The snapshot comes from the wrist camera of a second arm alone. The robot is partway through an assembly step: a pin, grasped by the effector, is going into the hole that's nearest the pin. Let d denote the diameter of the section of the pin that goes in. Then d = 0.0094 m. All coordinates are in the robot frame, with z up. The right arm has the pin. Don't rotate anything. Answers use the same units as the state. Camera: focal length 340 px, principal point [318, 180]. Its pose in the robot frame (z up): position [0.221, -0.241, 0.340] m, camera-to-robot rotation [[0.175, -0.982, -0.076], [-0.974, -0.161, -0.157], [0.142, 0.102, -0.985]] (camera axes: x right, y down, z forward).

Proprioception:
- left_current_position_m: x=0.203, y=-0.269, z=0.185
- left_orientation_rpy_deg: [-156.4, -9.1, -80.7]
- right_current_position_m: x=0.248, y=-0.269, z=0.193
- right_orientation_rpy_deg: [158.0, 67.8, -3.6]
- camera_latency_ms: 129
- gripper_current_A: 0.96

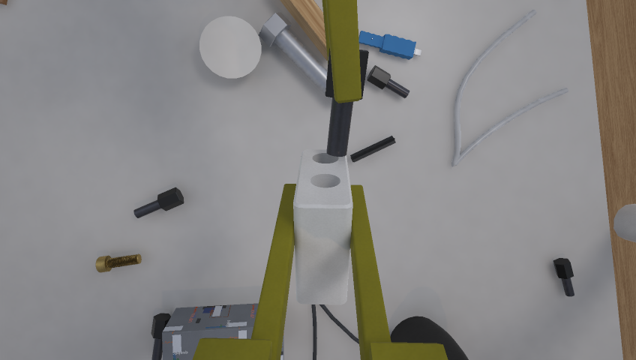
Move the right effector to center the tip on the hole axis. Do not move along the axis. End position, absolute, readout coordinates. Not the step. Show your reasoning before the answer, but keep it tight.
Now at x=0.248, y=-0.269, z=0.193
Move by x=-0.002, y=0.005, z=0.001
x: 0.248 - 0.002 = 0.246
y: -0.269 + 0.005 = -0.264
z: 0.193 + 0.001 = 0.194
So: x=0.246, y=-0.264, z=0.194
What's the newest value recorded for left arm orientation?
[-156.4, -9.1, -80.7]
